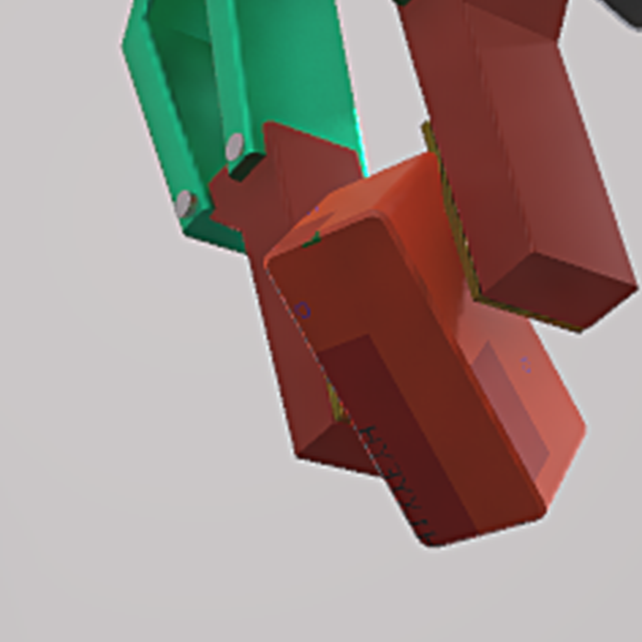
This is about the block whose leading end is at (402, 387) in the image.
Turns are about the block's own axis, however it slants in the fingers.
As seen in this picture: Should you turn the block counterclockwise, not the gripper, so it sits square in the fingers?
yes
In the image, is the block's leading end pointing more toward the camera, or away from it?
toward
